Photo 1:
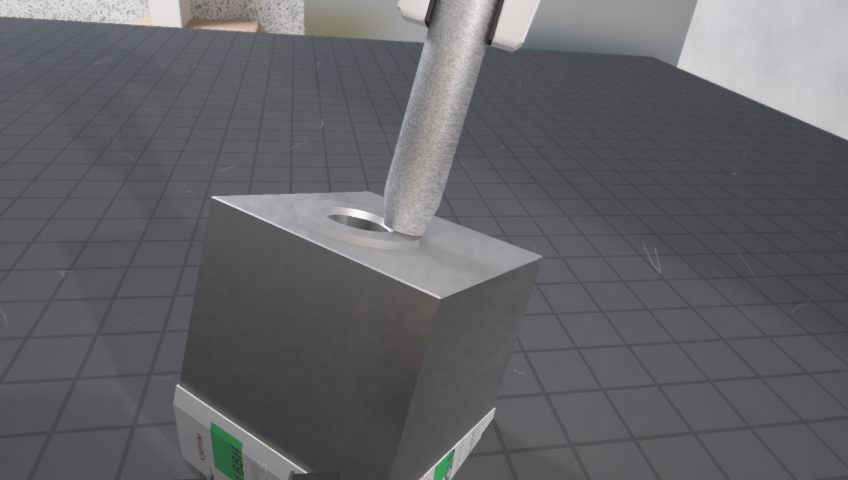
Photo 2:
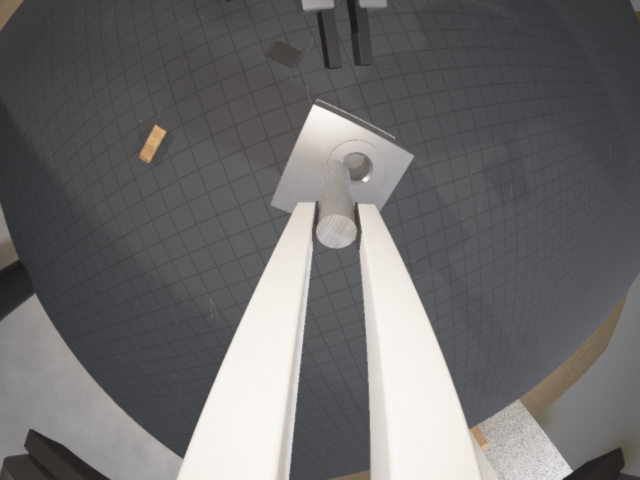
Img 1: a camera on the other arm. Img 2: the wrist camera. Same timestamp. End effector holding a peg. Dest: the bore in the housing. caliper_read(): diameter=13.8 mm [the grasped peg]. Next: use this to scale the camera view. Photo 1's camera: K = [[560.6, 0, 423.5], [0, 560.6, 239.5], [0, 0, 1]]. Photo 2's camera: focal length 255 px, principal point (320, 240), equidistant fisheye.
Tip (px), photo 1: (403, 229)
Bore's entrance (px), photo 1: (359, 218)
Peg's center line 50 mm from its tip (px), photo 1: (462, 21)
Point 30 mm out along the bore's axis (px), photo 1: (388, 96)
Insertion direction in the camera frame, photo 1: [-0.25, 0.94, 0.24]
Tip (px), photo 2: (336, 168)
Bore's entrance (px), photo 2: (356, 168)
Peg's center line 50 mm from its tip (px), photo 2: (336, 215)
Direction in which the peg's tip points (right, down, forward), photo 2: [0.05, -0.59, 0.80]
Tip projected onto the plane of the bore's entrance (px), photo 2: (336, 168)
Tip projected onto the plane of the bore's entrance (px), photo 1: (402, 230)

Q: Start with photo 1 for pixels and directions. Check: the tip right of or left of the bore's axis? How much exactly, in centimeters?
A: Right, 1.10 cm

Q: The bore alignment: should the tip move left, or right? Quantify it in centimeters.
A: Left, 1.10 cm

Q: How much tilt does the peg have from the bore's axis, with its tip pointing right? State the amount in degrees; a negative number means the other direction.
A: -1

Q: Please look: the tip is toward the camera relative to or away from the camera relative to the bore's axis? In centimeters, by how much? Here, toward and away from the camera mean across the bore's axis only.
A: Toward, 0.10 cm

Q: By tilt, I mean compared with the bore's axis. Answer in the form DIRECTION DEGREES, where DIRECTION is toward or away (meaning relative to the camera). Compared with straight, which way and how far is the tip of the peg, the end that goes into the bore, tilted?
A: toward 2

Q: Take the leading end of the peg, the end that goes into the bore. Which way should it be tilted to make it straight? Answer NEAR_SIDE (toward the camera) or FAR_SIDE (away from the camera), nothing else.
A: FAR_SIDE

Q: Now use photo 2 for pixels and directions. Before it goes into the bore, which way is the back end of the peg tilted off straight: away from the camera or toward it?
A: The back end is tilted 2° away from the camera.

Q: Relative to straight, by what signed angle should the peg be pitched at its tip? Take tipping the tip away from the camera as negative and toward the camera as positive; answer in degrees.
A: -2°
